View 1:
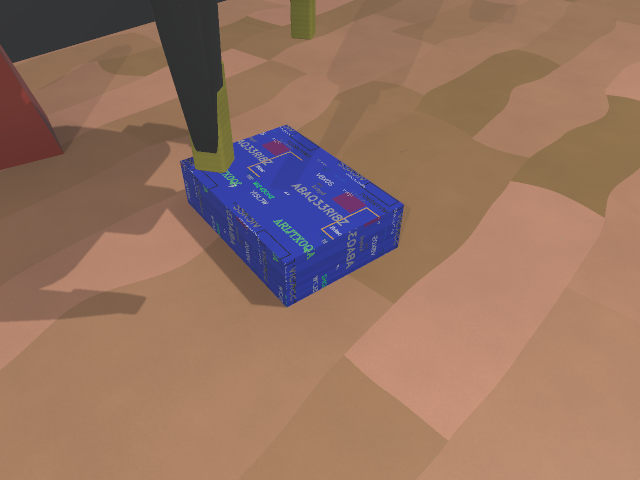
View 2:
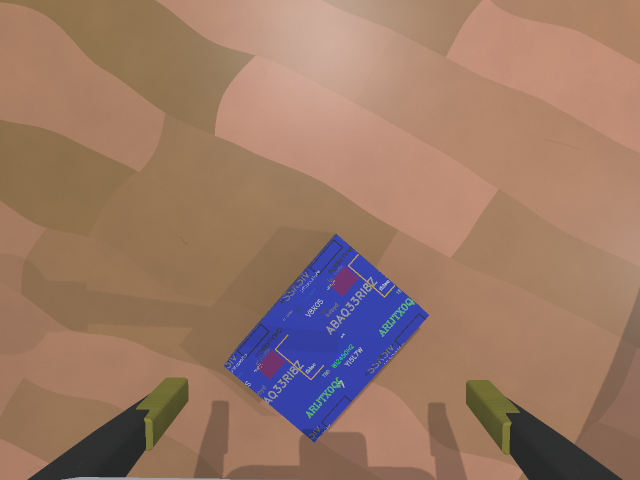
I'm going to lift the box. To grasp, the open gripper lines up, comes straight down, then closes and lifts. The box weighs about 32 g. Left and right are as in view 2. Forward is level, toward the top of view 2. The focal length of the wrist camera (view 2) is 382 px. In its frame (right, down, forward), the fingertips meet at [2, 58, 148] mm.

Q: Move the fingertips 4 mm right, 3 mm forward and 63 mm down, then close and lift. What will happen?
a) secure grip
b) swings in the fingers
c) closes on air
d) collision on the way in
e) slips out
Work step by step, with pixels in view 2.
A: Open fingertips: [236, 333] and [431, 334]
Their height above the table: 6 mm
Way in: clear.
The fingers overlap it by 19 mm from their tips.
Width at the pads: 78 mm
Once gripped, the pads press on it about 25° from head-on.
Weight: about 32 g
Center of mass: [325, 333], 2 mm horizontally from the middle of where it's gripped
The pads can hold that.
Answer: a

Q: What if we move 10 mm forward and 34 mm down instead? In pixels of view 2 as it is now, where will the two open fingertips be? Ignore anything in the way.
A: [214, 337] and [439, 338]

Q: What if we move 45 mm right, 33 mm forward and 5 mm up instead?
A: [304, 309] and [598, 311]
